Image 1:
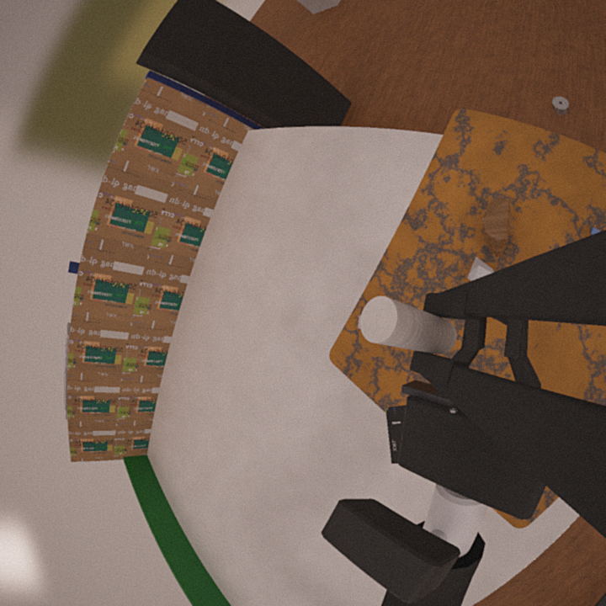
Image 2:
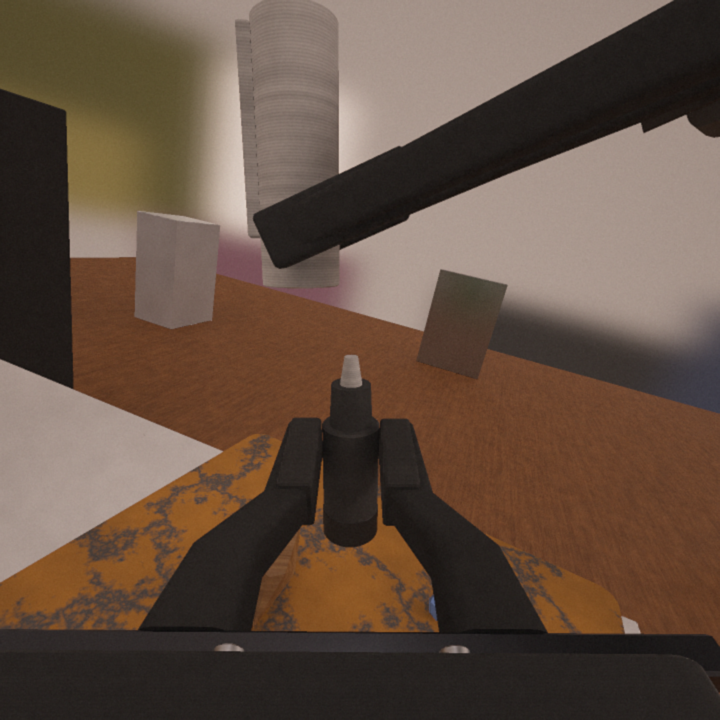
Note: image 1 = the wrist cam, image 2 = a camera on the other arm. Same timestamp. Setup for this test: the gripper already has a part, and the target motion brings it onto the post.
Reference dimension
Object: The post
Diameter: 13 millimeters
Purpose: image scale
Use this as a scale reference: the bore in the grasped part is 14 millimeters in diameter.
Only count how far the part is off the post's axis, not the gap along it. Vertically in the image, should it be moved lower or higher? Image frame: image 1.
Higher
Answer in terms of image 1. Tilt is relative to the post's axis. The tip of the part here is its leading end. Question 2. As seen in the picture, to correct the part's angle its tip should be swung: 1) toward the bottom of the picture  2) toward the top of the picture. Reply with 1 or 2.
2
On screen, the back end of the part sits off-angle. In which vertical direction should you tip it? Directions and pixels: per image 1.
Down
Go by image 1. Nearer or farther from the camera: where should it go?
nearer
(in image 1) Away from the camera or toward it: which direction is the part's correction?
Toward the camera.
